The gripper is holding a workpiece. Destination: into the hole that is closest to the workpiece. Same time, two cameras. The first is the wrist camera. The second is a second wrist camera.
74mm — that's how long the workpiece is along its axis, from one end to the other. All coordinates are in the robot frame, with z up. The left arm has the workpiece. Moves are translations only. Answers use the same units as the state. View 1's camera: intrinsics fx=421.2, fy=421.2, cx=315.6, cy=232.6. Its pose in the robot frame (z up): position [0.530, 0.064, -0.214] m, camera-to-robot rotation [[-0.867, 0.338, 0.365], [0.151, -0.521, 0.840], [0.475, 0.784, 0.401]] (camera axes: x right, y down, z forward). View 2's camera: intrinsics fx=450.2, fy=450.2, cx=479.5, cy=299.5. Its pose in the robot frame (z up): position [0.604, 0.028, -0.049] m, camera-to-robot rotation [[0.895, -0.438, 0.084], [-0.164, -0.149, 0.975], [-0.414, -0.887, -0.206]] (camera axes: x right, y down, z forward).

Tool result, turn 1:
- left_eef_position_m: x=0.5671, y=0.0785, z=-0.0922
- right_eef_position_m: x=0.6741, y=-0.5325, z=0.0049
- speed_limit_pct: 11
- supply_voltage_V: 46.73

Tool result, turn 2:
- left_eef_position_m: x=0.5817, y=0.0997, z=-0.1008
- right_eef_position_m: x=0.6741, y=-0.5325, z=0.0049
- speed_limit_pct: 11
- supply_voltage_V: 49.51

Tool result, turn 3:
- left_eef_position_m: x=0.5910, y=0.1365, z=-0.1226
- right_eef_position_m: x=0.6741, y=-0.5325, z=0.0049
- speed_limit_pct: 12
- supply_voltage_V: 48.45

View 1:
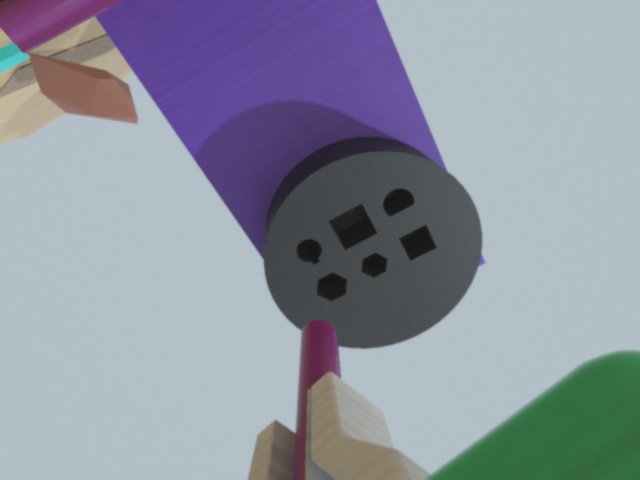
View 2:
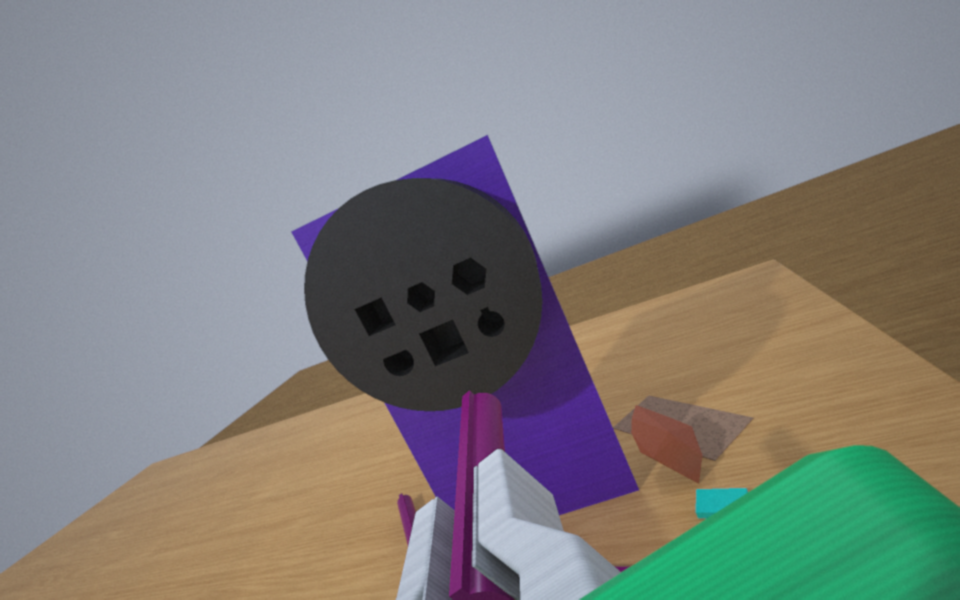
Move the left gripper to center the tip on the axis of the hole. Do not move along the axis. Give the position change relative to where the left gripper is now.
x=0.0003, y=-0.0001, z=0.0055

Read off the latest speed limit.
12%

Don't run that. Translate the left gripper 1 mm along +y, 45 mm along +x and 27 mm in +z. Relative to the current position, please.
x=0.0450, y=0.0010, z=0.0270
